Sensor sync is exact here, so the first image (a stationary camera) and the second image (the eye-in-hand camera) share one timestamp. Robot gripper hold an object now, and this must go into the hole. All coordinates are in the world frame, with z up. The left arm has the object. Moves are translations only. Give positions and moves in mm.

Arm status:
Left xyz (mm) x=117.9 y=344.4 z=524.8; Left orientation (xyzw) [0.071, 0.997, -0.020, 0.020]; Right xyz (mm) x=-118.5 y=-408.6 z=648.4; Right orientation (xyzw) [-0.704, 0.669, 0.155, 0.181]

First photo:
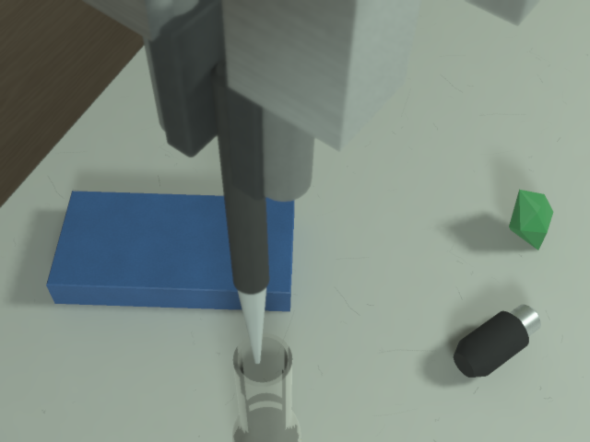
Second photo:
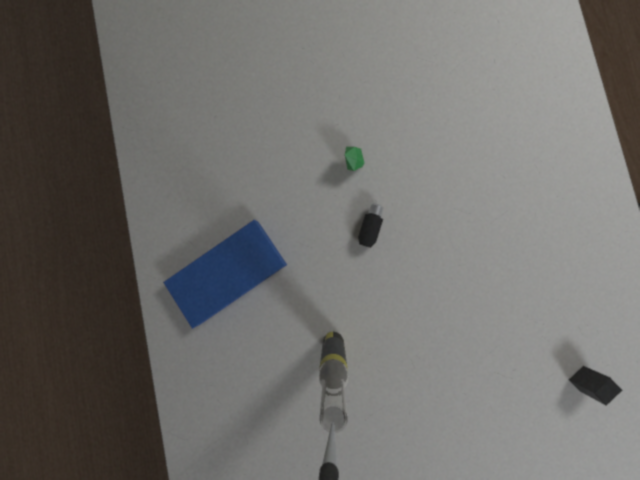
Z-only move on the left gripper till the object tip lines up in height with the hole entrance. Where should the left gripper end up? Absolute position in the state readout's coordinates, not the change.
x=117.9 y=344.4 z=523.6

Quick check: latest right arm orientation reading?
[-0.704, 0.669, 0.155, 0.181]

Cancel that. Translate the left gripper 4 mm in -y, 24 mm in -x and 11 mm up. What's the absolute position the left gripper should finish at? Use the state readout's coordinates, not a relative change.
x=93.9 y=340.4 z=535.8
